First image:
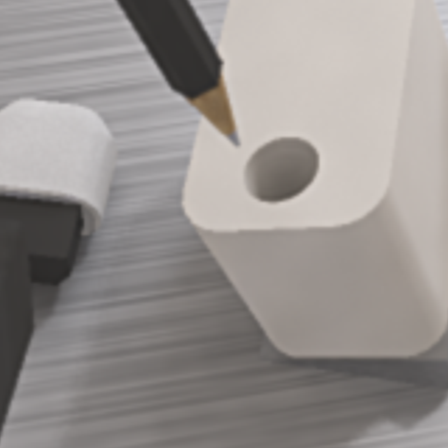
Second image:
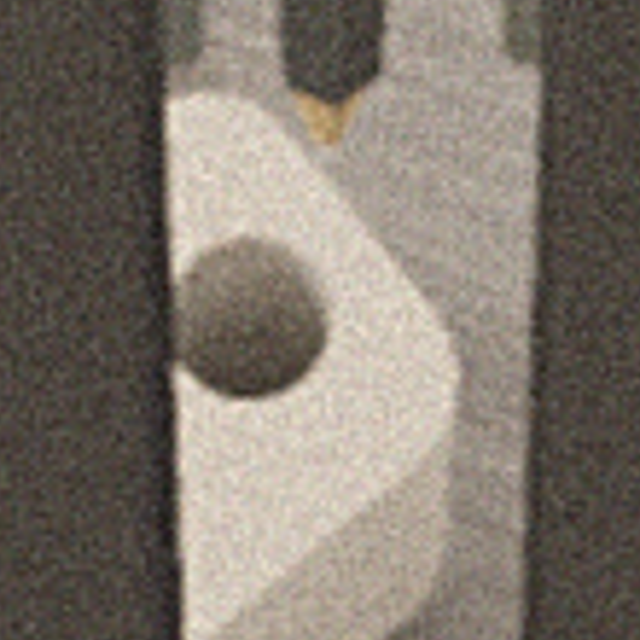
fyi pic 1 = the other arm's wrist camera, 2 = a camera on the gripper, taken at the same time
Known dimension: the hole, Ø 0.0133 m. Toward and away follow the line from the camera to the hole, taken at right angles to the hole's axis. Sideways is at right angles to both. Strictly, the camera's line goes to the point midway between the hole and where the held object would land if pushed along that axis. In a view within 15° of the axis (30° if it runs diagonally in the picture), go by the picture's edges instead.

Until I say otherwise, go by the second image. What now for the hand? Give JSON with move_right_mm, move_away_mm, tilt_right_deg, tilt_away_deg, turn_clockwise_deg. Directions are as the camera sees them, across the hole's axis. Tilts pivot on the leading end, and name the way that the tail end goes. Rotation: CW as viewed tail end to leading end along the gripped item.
{"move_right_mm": -6.5, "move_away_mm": -5.5, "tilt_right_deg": -1, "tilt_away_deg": -2, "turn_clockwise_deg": 0}
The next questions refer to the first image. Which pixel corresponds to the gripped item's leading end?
(238, 145)
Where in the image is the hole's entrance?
(281, 169)
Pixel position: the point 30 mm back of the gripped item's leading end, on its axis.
(163, 17)
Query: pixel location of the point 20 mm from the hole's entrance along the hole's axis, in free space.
(239, 93)
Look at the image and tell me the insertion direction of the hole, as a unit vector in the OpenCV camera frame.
[0.32, 0.54, 0.77]
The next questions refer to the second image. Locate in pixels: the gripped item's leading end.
(326, 158)
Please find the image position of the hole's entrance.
(249, 317)
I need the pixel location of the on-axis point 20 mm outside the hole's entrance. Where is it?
(242, 225)
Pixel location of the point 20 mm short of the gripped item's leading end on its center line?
(330, 39)
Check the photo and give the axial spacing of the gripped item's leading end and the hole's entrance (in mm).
18 mm
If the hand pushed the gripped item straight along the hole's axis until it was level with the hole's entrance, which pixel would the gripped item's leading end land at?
(327, 244)
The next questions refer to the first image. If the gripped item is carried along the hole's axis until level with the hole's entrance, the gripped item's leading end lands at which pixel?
(276, 211)
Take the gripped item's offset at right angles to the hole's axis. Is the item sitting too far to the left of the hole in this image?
Yes
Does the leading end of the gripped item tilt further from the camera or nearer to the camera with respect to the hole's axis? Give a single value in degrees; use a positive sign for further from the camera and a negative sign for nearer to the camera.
3
